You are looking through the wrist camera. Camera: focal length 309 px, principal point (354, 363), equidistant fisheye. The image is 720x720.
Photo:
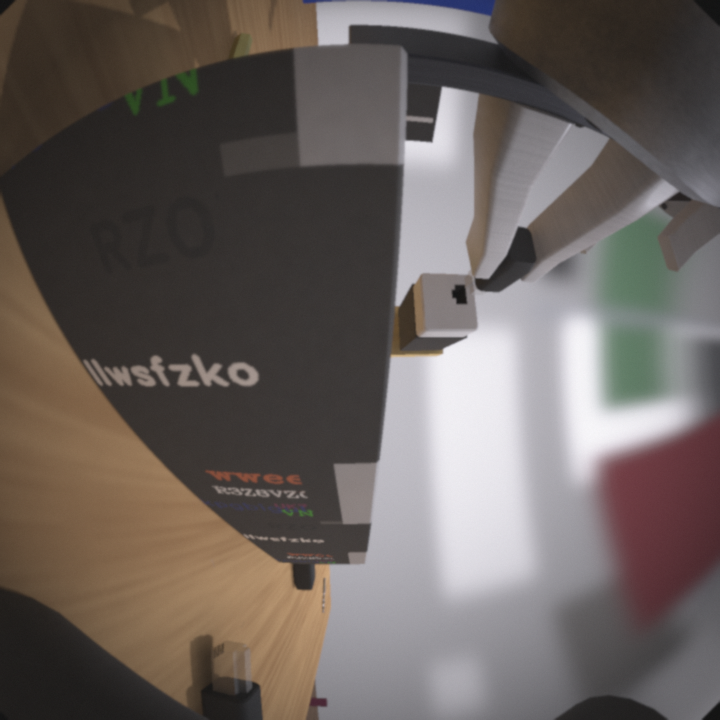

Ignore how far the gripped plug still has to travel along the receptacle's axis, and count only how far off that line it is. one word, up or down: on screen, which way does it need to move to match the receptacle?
up
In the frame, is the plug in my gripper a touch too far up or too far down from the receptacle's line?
down
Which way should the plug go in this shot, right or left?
It should go right.
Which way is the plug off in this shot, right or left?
It's off to the left.
